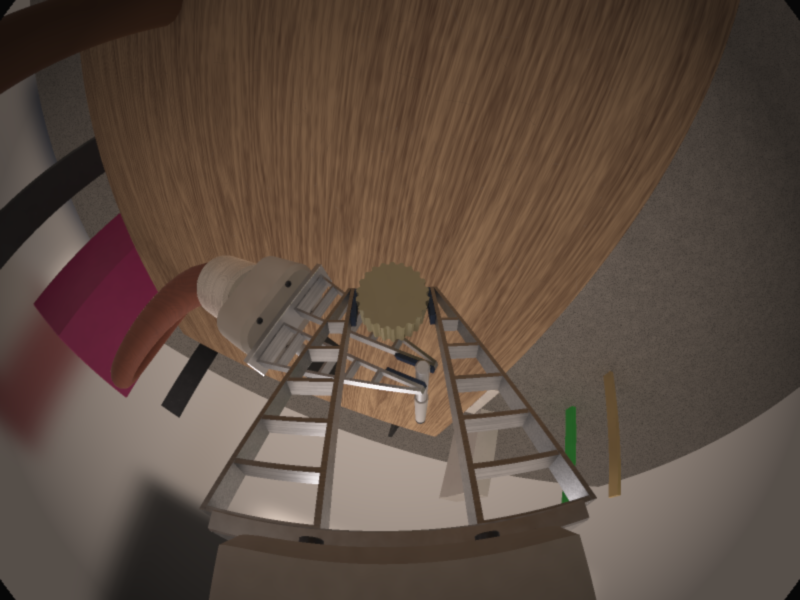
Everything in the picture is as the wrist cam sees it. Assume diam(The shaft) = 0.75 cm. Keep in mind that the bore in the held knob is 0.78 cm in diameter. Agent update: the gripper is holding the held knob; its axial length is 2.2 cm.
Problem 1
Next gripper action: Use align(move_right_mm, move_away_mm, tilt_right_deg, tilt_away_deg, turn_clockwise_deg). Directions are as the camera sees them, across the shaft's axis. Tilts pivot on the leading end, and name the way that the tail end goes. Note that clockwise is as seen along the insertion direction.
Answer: align(12.7, -29.3, -3, 9, 0)
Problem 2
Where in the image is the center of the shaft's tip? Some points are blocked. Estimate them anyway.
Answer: (422, 366)
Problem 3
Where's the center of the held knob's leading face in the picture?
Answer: (392, 310)
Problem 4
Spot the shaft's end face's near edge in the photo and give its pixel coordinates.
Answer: (423, 372)
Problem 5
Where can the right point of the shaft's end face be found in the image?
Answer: (428, 366)
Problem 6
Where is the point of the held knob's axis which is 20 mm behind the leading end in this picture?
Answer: (392, 295)
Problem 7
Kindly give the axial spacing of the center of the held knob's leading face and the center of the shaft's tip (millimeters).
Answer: 7 mm
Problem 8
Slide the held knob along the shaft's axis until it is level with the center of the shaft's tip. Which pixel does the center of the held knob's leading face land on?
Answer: (393, 316)
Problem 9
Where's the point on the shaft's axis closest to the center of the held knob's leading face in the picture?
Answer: (422, 362)
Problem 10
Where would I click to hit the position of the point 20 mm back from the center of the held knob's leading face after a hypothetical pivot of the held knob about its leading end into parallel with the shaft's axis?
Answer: (389, 289)
